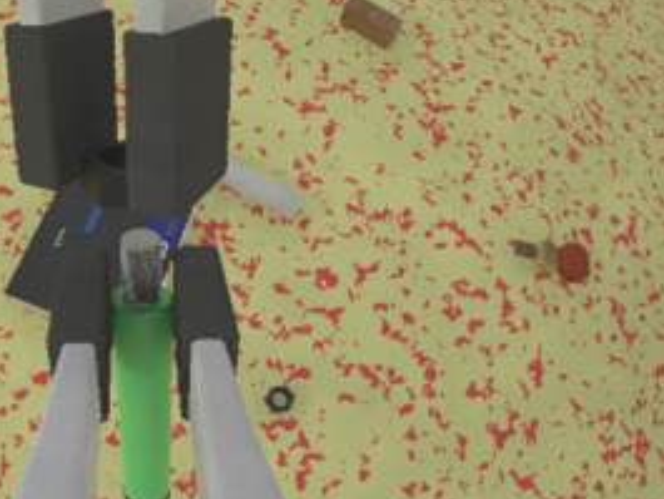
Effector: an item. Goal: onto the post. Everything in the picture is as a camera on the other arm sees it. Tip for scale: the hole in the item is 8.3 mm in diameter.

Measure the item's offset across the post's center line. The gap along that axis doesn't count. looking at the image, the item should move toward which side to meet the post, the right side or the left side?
the right side
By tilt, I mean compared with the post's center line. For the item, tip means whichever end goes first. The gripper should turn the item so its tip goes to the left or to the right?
So the tip goes to the right.
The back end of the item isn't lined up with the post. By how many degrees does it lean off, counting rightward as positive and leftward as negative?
+4.9°
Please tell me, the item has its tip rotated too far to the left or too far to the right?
Too far to the left.
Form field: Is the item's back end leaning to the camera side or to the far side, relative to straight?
The back end leans 6.0° to the camera side.
